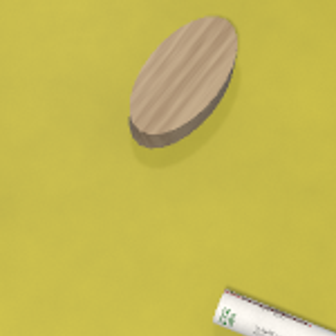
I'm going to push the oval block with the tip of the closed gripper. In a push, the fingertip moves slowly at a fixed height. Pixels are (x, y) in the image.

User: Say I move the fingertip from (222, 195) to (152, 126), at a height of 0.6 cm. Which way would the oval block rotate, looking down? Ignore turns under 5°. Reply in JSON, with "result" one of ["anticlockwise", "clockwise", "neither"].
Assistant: {"result": "clockwise"}
